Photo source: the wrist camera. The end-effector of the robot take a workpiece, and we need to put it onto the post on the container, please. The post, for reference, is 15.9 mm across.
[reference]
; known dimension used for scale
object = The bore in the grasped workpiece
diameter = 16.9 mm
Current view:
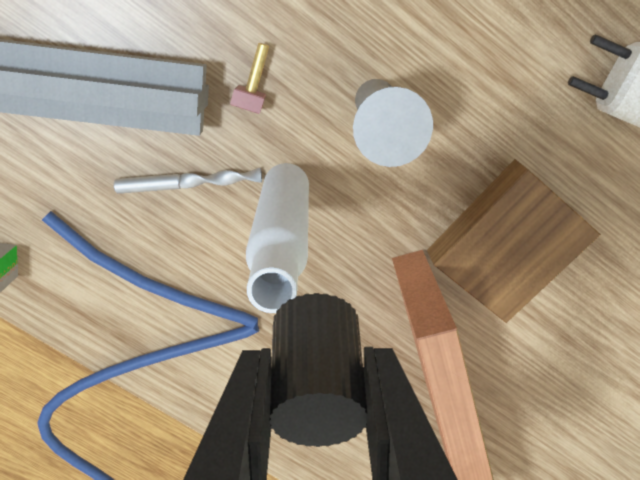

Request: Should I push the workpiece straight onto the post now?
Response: No. Tilt the workpiece's back end 2° left and 21° towards the camera, pivoting on its leading end. Shift the workpiece 13 mm left and 11 mm away from the camera. Then push it straight on.
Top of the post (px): [271, 291]
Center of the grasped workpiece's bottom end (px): [315, 322]
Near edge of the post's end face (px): [273, 268]
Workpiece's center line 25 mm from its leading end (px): [318, 408]
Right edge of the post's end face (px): [297, 292]
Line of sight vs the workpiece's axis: 50°
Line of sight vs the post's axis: 26°
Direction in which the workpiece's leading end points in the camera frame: [-0.02, -0.67, 0.74]
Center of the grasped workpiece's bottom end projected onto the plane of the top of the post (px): [315, 262]
